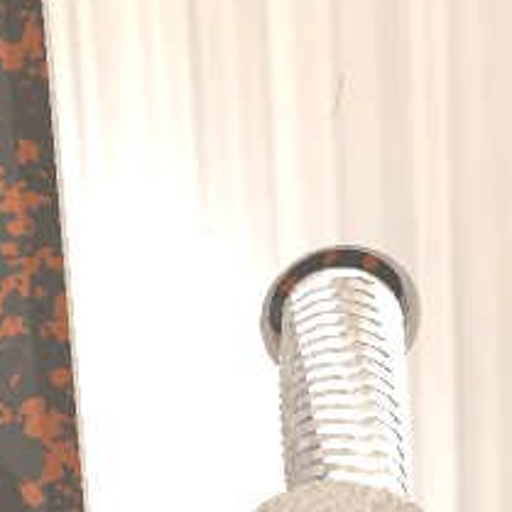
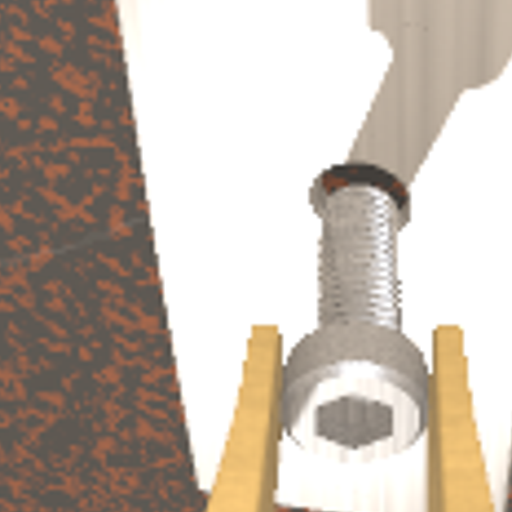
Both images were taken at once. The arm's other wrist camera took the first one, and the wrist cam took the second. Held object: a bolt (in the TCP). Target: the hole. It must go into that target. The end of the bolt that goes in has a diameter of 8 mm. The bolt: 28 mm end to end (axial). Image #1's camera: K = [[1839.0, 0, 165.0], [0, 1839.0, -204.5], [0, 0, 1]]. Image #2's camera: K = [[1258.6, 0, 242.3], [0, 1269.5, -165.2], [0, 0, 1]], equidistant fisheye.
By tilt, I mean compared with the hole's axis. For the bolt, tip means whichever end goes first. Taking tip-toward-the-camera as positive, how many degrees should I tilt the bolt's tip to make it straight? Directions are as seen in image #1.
-2.8 degrees

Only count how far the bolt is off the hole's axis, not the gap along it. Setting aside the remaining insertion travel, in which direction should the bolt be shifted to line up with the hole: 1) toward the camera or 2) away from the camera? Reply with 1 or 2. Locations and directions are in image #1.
2

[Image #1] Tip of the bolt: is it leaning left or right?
Right.
